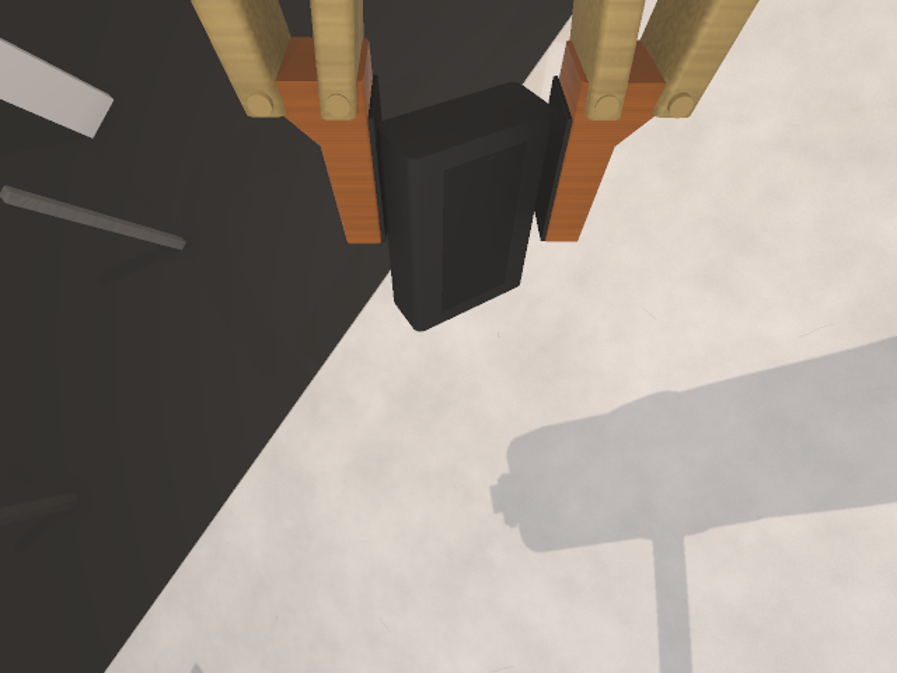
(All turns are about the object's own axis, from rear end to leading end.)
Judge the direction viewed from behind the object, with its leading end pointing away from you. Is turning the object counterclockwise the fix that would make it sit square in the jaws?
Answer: No
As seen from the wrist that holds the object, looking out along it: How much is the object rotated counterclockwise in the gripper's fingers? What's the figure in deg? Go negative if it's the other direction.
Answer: 30
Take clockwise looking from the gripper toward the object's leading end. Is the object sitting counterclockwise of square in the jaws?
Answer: Yes
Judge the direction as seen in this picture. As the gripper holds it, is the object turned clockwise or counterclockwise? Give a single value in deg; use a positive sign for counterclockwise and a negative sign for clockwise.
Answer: 30
